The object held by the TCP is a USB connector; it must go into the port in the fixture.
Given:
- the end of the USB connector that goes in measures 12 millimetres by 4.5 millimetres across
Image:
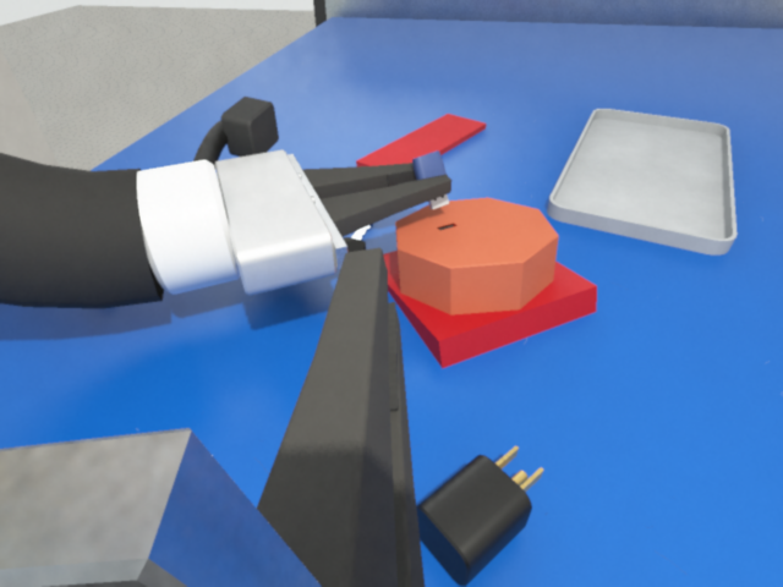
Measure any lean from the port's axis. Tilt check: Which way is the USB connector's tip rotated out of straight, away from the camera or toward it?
The tip is rotated 14.3° toward the camera.
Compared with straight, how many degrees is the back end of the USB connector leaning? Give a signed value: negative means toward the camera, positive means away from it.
+14.3°
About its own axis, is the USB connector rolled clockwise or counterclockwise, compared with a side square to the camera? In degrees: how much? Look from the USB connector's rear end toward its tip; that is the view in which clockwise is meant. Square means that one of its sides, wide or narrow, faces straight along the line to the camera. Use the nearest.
Unclear from this view: somewhere between 2.0° counterclockwise and 32.0° counterclockwise. I'd look again from closer, or from another side.
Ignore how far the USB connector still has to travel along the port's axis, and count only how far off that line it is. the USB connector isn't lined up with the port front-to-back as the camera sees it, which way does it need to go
forward, toward the camera
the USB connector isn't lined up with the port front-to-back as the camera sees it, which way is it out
back, away from the camera
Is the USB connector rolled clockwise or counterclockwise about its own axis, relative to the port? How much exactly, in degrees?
Unclear from this view: somewhere between 26.0° clockwise and 5.0° counterclockwise. A closer look or another angle would help.
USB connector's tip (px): x=439, y=206
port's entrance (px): x=447, y=226
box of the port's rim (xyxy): [436, 223, 457, 230]
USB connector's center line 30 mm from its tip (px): x=426, y=160
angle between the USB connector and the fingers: 82.8°
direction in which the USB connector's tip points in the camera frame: [0.30, 0.91, 0.27]
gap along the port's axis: 9.3 mm
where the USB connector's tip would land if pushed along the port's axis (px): x=440, y=220
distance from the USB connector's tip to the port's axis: 11.6 mm
